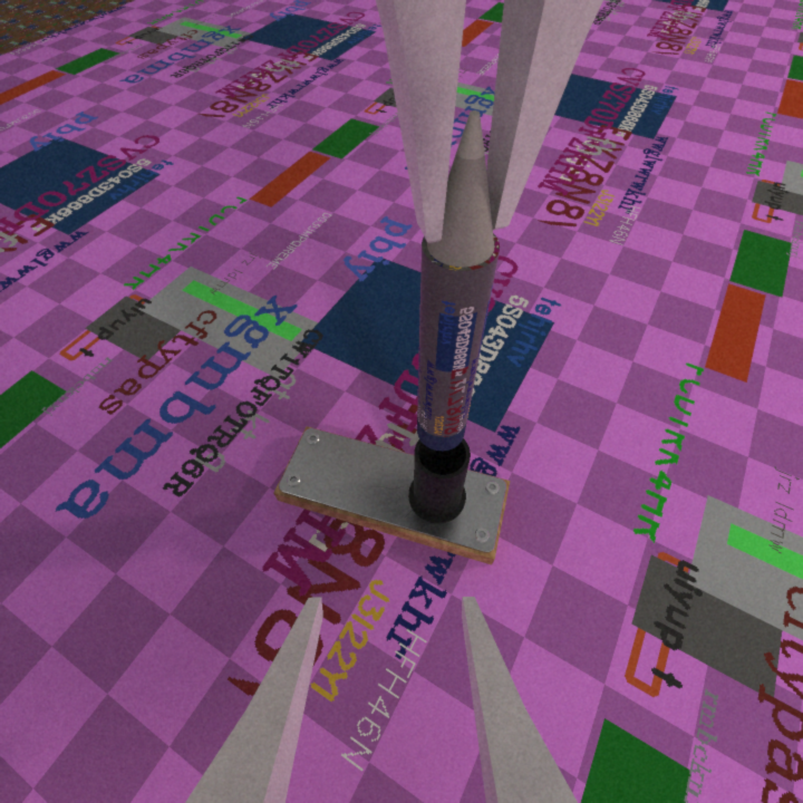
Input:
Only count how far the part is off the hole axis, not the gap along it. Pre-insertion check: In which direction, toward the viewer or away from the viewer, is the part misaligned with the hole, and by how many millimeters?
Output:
Away from the viewer, 3.7 mm
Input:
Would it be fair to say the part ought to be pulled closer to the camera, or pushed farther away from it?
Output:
pulled
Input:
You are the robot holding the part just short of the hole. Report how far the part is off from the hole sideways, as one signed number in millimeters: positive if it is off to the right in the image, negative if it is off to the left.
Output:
-1.4 mm
